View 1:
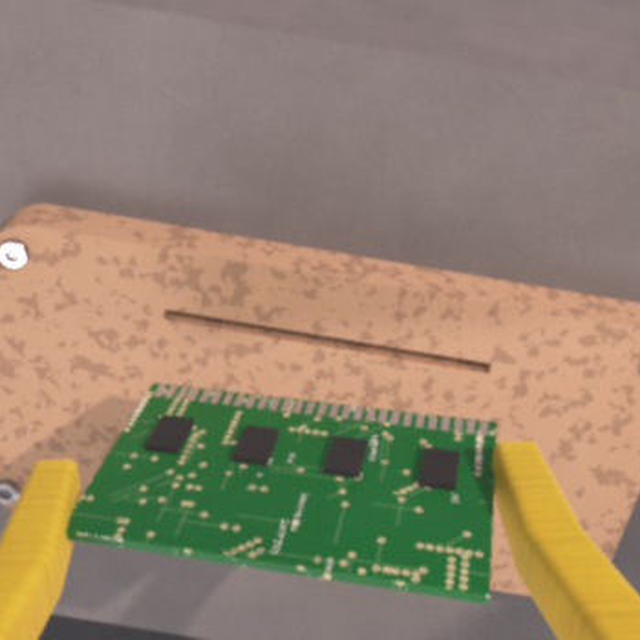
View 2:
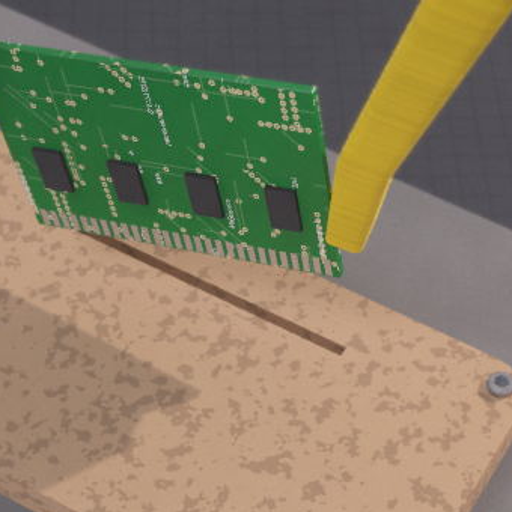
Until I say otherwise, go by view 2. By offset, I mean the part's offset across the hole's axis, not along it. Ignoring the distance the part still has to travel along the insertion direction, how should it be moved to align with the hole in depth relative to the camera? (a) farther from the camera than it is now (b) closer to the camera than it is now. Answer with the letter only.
a

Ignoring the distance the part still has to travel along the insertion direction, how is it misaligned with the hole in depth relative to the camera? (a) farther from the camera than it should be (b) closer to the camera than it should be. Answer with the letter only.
b

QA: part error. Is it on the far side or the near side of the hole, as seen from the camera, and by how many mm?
Near side, 3 mm

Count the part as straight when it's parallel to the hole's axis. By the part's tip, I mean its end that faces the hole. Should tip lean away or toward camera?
away

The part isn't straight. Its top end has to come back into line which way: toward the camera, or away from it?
toward

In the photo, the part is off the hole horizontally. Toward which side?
The left side

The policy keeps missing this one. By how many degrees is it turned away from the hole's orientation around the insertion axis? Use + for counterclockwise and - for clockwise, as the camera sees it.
10°

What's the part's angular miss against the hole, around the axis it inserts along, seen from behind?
10 degrees counterclockwise

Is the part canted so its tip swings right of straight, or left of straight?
Right
